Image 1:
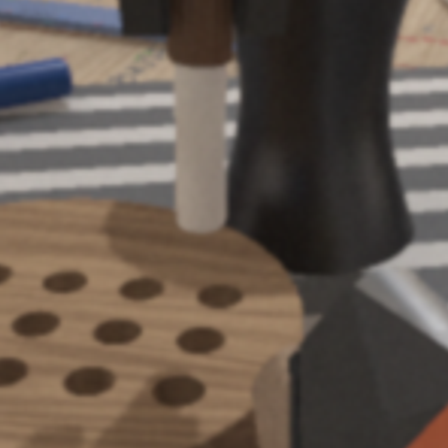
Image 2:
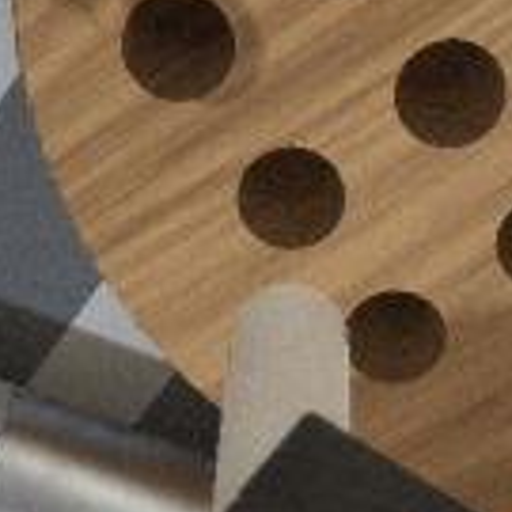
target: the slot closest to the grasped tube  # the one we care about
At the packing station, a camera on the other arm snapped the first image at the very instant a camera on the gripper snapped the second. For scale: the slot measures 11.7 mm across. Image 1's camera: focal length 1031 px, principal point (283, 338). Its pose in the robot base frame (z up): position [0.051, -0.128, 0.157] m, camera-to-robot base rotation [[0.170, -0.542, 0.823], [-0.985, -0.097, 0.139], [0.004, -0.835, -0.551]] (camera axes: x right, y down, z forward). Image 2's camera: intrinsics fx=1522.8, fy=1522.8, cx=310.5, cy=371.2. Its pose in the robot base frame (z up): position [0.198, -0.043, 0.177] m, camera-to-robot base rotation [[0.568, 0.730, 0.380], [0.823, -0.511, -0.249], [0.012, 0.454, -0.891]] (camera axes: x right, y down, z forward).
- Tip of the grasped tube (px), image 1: (200, 223)
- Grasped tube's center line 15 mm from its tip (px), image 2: (286, 418)
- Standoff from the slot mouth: 29.9 mm
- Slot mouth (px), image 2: (291, 199)
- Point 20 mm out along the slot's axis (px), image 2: (291, 273)
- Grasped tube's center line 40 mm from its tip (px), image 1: (200, 38)
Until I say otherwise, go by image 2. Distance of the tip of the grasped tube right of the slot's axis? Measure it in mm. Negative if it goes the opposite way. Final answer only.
-0.2
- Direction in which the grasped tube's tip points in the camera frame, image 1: [-0.04, 0.84, 0.53]
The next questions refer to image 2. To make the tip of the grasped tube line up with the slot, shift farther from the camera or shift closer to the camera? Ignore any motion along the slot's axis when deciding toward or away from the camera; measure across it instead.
Closer
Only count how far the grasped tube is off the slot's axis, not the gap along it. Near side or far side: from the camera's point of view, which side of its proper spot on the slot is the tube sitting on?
Far side
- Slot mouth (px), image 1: (200, 340)
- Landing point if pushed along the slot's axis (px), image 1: (205, 338)
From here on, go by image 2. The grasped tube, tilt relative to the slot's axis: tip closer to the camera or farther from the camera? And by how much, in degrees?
Closer, 2 degrees
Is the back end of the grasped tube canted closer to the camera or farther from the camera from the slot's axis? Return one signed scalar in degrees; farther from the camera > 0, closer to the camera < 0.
2
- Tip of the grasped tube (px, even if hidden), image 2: (288, 332)
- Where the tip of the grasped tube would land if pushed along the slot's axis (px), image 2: (289, 211)
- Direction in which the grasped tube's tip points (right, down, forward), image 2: [0.00, -0.49, 0.87]
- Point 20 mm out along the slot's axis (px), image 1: (196, 264)
